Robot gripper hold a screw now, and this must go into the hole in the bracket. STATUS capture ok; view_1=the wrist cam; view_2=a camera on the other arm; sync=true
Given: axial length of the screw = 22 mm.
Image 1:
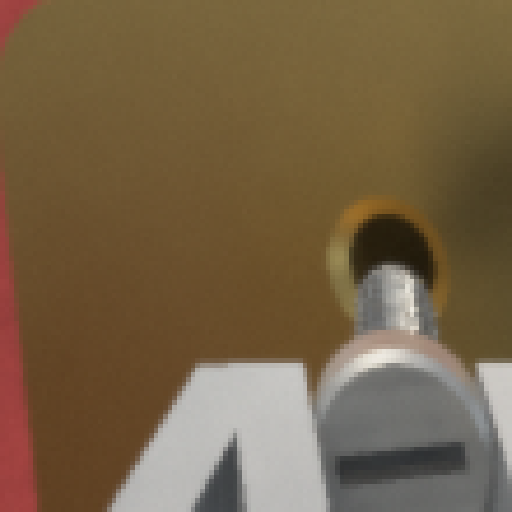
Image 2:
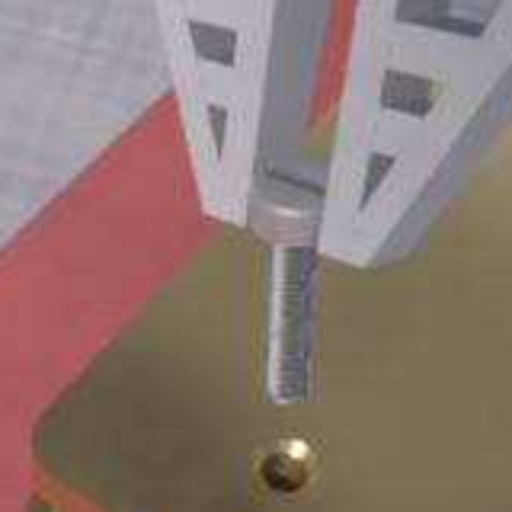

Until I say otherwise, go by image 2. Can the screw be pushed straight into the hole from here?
No. Swing the screw's back end 10° to the right and 5° toward the viewer, pivoting on its tip. Move the screw 2 mm to the right and 1 mm toward the viewer. Then guide it straight in.
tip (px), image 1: (395, 311)
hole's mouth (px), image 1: (388, 268)
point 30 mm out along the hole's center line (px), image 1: (251, 446)
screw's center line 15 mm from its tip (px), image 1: (399, 407)
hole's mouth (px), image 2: (286, 466)
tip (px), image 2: (286, 389)
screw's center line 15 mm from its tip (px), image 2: (294, 256)
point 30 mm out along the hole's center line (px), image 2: (363, 244)
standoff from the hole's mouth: 10 mm
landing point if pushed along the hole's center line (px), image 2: (264, 455)
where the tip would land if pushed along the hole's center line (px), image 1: (430, 261)
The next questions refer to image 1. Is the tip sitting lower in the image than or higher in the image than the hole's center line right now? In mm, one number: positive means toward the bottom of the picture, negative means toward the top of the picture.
-1
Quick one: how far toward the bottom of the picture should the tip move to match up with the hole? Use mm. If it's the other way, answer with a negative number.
1
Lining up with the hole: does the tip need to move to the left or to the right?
left
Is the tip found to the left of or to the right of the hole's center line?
right
